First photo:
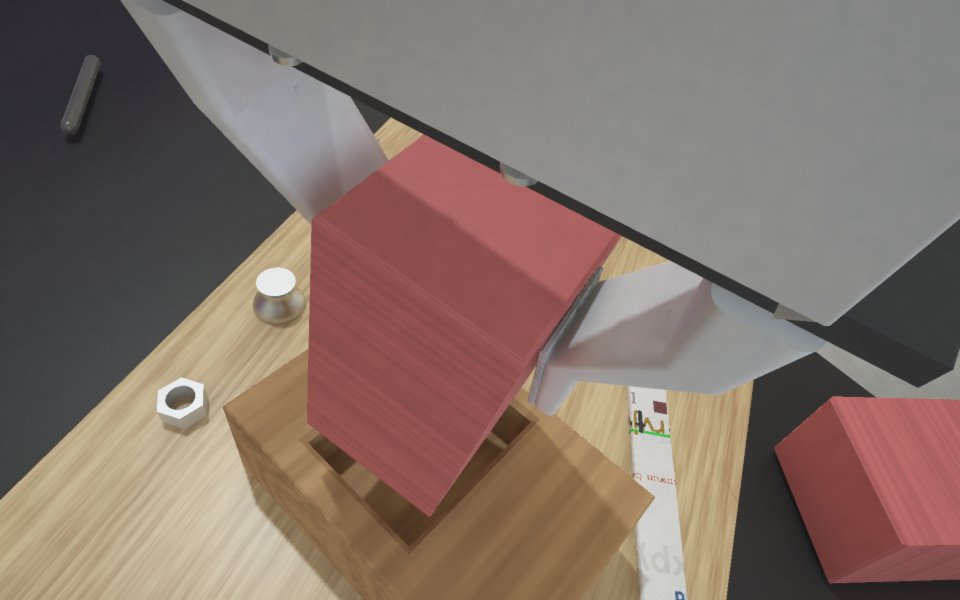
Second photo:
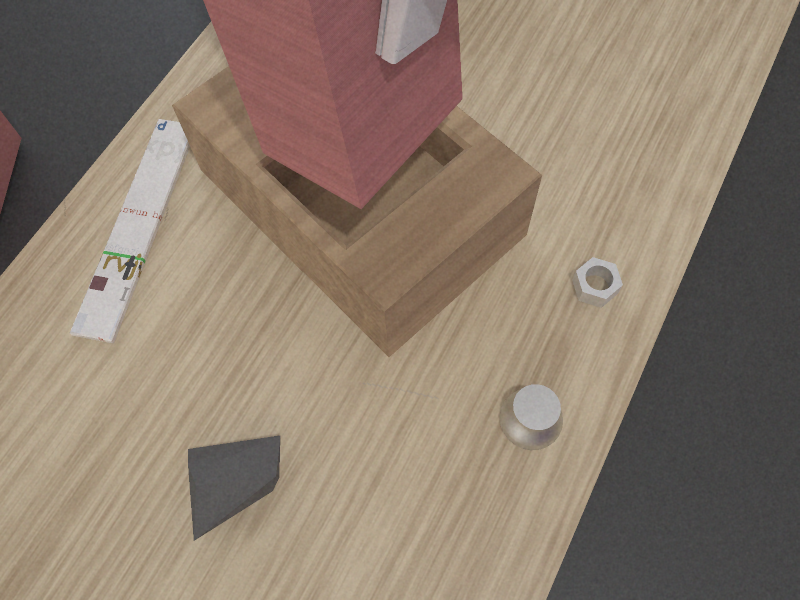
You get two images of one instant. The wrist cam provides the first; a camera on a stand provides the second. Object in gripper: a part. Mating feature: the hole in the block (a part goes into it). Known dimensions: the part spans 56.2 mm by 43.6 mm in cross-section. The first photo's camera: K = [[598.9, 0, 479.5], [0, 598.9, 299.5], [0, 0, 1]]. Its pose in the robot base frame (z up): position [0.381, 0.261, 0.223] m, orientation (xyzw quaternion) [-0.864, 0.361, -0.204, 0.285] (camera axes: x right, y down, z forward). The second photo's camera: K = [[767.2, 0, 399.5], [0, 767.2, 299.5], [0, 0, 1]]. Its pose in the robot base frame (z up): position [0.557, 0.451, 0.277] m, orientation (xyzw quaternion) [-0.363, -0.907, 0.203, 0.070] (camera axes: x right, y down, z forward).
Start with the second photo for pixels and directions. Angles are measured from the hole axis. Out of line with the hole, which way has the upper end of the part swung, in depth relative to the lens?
Away from the lens
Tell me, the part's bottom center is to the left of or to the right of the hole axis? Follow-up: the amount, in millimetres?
Right, 1 mm
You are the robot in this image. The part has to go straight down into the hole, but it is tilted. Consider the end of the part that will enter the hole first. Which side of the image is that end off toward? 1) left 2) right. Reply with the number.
2
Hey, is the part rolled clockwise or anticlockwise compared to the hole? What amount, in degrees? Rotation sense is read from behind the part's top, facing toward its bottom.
Anticlockwise, 9 degrees
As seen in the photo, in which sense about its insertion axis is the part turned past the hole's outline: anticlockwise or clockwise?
anticlockwise
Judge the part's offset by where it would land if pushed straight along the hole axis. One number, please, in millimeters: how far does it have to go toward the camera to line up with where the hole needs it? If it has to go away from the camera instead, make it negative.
-1 mm
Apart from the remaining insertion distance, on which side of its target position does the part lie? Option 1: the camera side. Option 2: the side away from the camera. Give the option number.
1
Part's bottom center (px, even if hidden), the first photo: (425, 399)
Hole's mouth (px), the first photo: (424, 429)
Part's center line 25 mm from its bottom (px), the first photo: (440, 360)
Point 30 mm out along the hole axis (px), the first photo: (432, 380)
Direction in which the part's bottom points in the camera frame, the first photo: [-0.24, 0.56, 0.79]
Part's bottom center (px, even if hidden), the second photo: (363, 128)
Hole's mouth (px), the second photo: (364, 155)
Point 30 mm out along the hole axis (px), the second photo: (358, 101)
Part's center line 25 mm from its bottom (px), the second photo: (352, 73)
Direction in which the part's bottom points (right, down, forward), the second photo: [0.11, 0.50, 0.86]
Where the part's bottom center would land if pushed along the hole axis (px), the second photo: (366, 157)
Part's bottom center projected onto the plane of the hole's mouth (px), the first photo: (421, 426)
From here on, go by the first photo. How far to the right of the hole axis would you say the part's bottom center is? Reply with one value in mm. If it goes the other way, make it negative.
-1
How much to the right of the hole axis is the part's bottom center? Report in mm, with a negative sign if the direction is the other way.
-1
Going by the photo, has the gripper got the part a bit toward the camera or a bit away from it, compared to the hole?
A bit away from the camera, 1 mm.
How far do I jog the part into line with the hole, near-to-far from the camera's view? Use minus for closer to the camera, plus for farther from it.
-1 mm
